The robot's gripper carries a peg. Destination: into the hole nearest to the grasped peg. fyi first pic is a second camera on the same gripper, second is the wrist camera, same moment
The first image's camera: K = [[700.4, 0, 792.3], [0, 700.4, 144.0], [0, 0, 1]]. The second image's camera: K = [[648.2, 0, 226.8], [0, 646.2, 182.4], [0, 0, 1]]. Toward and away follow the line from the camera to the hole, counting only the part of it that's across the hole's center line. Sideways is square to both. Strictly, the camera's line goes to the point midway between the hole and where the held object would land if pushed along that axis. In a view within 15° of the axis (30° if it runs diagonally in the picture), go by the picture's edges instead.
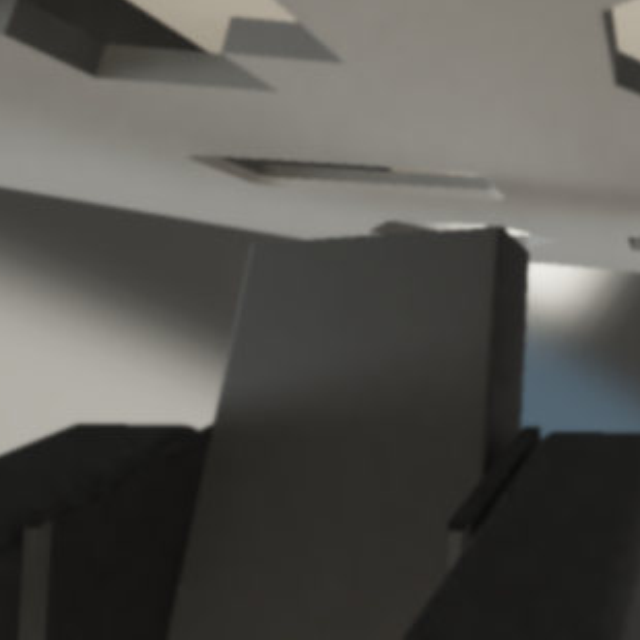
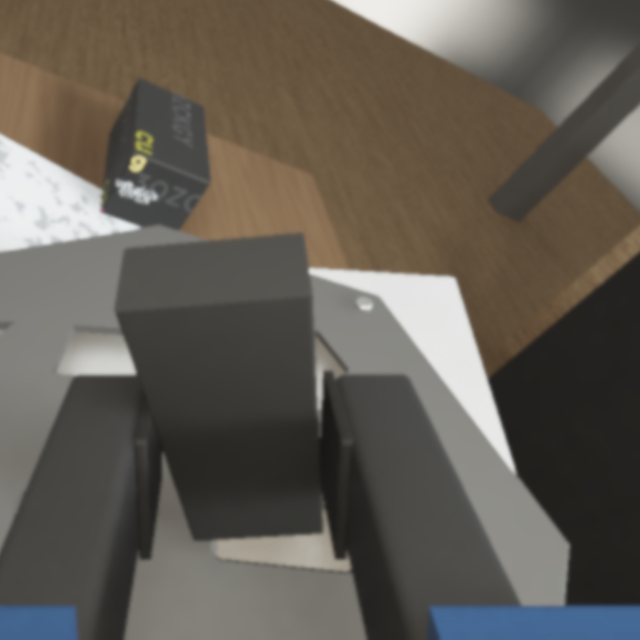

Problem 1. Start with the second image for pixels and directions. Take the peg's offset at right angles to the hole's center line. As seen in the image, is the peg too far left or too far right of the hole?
Too far left

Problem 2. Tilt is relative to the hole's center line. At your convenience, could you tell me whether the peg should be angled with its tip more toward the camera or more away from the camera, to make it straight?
Toward

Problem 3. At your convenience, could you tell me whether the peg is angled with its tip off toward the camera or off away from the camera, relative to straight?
Away

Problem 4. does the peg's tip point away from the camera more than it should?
yes

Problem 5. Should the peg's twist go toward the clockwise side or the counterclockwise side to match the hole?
clockwise

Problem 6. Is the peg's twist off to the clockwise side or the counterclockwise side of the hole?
counterclockwise

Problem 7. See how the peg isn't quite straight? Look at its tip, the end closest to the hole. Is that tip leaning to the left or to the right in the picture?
Right

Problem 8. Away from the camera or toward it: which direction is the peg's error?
Toward the camera.
